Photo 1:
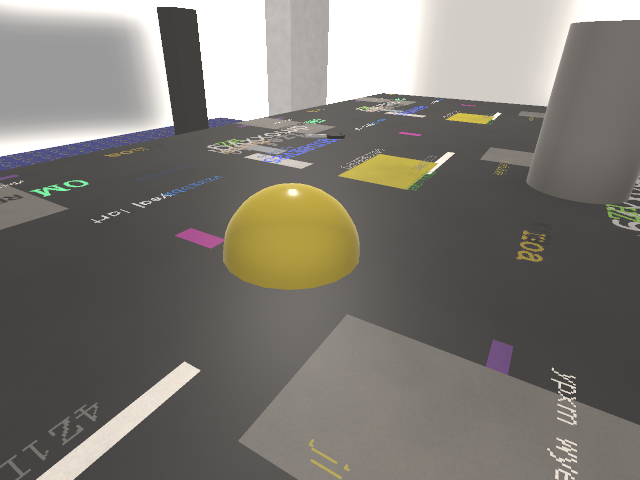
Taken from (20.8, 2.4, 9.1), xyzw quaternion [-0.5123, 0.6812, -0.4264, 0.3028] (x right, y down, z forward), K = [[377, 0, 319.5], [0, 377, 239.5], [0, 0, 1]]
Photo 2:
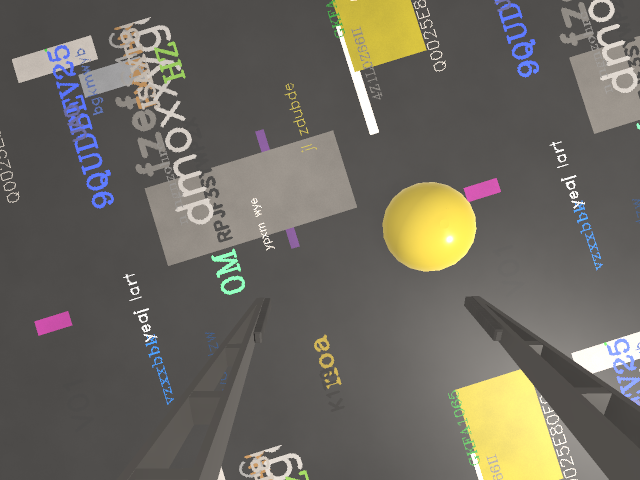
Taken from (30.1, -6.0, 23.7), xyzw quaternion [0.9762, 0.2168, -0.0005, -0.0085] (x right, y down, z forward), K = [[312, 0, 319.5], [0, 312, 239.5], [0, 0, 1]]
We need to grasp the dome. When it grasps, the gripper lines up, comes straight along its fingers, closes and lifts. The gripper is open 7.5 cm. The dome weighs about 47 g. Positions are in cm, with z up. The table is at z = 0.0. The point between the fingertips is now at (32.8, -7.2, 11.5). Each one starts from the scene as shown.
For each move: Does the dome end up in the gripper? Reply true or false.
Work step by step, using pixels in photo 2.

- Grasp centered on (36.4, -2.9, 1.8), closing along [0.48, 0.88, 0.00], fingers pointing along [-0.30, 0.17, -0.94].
Open fingertips: (376, 273) and (462, 210)
Their height above the table: 1.8 cm
Way in: a finger hits the dome at (470, 213).
Answer: false

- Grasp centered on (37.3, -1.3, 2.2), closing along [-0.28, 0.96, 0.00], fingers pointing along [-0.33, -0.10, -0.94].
Open fingertips: (434, 280) and (450, 173)
Their height above the table: 2.2 cm
Way in: clear.
The fingers overlap it by 1.2 cm from their tips.
They meet a corner or a slope.
That's too steep for friction to hold.
Answer: false
